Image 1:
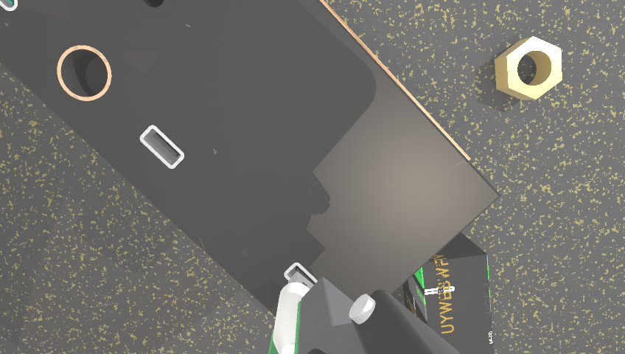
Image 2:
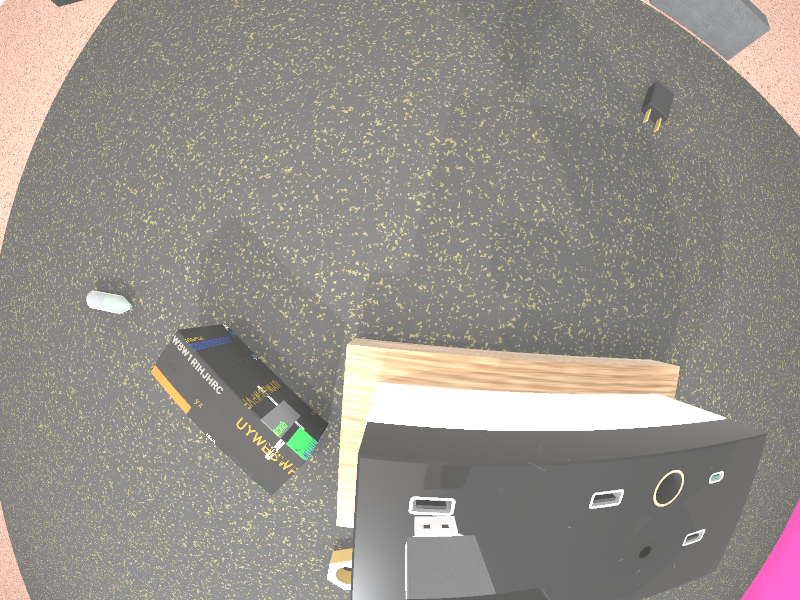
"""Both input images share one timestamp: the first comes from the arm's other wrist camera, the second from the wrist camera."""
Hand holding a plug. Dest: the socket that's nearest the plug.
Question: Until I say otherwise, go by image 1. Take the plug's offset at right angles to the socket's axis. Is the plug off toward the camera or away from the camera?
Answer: toward the camera
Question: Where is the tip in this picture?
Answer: (306, 287)
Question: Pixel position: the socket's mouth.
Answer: (304, 281)
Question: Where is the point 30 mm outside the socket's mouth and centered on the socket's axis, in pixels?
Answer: (302, 329)
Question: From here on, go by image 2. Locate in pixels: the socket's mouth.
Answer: (432, 506)
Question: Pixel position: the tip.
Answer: (434, 521)
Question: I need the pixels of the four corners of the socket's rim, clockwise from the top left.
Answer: (413, 499), (452, 501), (450, 513), (411, 511)
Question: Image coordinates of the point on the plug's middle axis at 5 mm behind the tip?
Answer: (435, 530)
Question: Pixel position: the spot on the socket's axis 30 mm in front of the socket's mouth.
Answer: (441, 566)
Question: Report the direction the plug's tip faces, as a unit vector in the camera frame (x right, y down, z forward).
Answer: [-0.01, 0.00, 1.00]
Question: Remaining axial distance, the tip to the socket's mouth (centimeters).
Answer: 0.68 cm
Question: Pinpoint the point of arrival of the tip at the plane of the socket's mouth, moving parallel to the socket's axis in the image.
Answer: (432, 510)
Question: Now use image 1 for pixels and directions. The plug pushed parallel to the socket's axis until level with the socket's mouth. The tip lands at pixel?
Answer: (306, 278)
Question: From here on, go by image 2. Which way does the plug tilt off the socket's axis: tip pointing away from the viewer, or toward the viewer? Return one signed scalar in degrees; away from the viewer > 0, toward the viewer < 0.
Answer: -0.3
